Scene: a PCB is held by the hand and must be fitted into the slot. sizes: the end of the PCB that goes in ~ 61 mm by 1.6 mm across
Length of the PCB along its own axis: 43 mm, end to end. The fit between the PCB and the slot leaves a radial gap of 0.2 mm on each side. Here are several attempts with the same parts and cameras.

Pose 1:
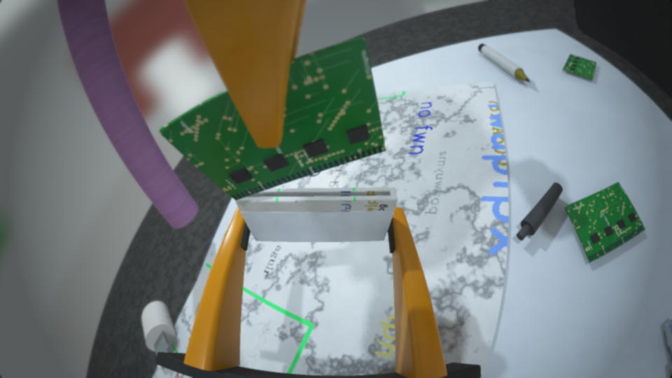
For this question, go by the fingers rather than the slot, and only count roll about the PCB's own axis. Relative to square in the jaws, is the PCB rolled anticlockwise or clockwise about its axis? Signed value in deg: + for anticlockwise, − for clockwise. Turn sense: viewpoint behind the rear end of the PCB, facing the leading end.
+7.4

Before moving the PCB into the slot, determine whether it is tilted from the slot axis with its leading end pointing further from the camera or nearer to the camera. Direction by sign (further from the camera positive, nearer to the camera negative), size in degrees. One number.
+8.1

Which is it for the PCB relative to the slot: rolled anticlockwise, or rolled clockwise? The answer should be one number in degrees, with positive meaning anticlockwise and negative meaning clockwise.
+8.8

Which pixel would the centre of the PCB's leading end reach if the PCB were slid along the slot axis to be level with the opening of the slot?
(307,194)

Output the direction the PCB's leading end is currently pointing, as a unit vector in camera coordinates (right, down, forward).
[0.26, 0.49, 0.83]

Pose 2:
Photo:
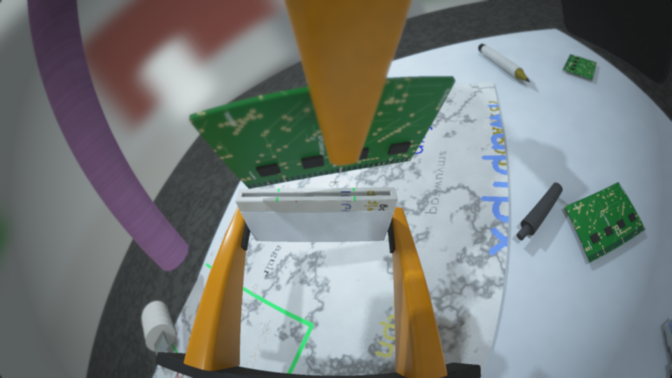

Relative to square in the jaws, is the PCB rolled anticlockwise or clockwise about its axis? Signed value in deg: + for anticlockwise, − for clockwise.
-1.2

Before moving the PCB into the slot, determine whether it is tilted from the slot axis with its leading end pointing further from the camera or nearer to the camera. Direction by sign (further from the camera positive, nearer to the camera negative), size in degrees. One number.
+20.8

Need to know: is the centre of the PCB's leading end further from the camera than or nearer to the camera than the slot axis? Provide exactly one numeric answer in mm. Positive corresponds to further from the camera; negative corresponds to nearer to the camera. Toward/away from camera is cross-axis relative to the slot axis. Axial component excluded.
-0.8

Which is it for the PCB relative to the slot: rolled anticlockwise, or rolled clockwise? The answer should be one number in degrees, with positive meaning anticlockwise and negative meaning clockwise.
+9.9

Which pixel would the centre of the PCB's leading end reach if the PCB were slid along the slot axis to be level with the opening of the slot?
(331,194)

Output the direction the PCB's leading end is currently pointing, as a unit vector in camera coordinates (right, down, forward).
[0.00, 0.35, 0.94]
